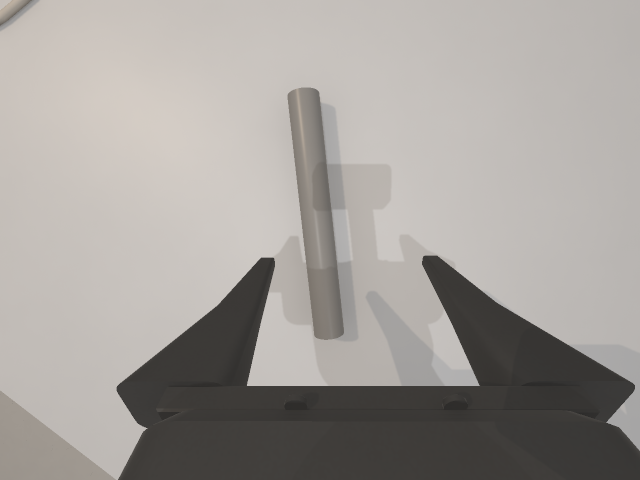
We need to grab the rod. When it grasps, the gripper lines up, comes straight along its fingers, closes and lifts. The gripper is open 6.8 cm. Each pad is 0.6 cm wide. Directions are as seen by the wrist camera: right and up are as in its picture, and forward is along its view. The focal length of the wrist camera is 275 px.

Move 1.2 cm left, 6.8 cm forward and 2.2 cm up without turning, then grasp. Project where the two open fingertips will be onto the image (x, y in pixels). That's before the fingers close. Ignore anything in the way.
[274, 223] and [369, 222]

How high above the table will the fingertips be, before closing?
0.5 cm

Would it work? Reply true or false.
true
